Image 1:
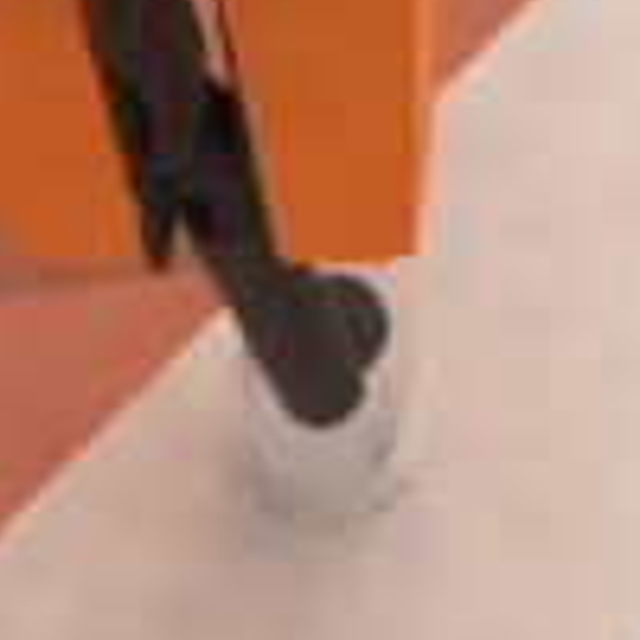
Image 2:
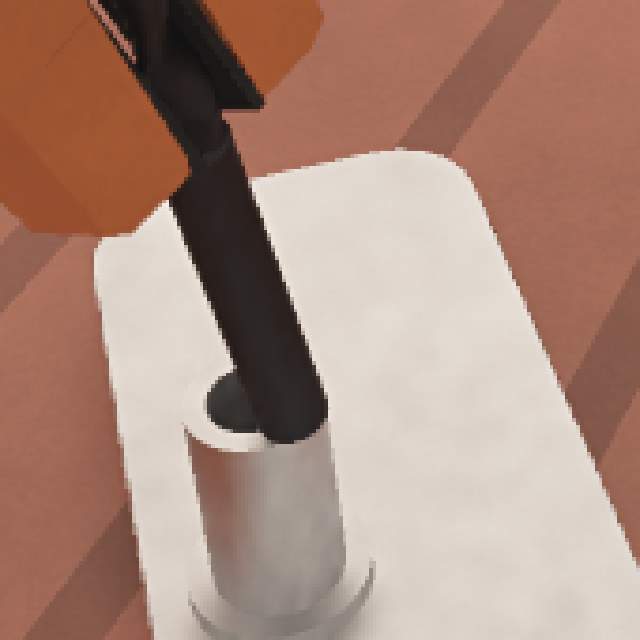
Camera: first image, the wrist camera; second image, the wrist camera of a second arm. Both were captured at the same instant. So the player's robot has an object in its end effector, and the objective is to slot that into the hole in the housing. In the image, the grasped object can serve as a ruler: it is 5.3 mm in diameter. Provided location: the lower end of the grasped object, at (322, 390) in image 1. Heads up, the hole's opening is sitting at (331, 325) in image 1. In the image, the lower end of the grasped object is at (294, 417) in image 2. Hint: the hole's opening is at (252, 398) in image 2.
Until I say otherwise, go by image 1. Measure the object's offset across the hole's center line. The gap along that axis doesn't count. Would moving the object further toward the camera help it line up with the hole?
No

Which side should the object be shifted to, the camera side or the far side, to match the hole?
The far side, 4.3 mm.
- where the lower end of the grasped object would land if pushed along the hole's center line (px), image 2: (295, 422)
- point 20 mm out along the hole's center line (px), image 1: (341, 204)

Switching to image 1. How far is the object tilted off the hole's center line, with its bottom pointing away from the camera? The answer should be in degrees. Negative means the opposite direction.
0
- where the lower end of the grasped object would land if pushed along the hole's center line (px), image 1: (322, 392)
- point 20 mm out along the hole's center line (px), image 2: (218, 186)
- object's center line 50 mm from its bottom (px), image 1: (145, 39)
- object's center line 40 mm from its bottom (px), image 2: (145, 23)
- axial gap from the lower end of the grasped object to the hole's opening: 0.5 mm

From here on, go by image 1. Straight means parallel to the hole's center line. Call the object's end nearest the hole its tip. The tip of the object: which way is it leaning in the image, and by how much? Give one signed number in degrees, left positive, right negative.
-11°

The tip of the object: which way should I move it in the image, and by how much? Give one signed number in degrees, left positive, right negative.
11°

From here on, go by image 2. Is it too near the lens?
Yes

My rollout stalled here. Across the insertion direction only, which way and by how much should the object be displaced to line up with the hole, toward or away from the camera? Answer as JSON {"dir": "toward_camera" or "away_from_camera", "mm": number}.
{"dir": "away_from_camera", "mm": 3.4}
